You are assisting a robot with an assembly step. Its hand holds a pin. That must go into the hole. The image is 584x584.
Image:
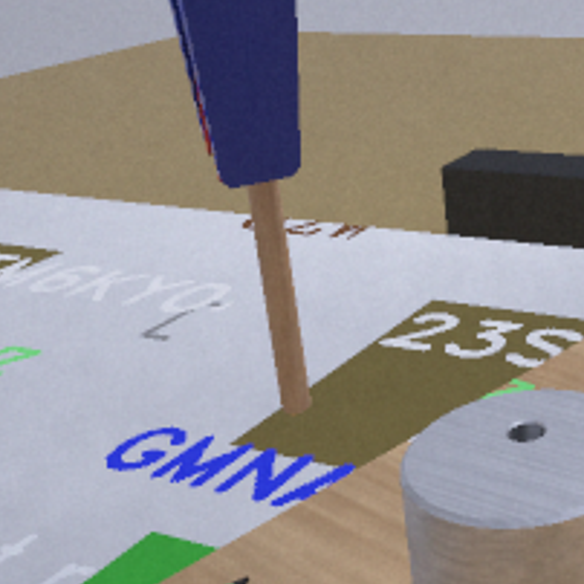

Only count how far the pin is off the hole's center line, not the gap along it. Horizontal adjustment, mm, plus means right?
35.2 mm

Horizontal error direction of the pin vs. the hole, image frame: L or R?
L

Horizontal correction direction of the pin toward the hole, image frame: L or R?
R

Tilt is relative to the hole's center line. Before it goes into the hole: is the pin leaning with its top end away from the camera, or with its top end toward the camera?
toward

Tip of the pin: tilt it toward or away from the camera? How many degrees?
Toward, 8°
